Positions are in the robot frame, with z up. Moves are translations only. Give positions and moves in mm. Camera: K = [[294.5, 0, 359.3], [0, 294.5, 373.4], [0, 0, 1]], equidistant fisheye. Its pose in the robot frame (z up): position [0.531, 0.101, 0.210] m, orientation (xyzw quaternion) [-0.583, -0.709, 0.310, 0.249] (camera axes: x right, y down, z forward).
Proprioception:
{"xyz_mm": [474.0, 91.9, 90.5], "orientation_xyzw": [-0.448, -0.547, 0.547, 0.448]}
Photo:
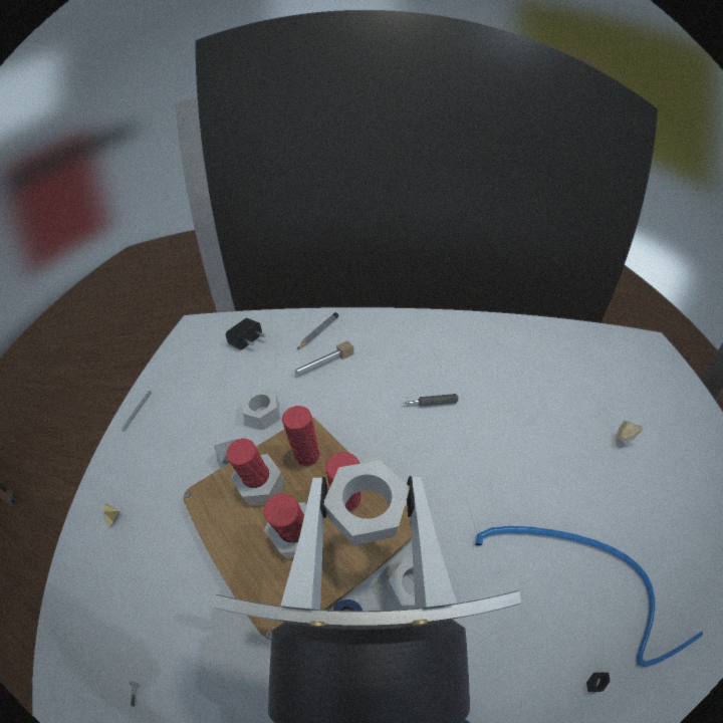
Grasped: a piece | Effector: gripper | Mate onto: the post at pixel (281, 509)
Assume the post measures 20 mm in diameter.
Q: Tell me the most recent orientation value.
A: [-0.448, -0.547, 0.547, 0.448]

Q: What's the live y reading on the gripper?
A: 91.9
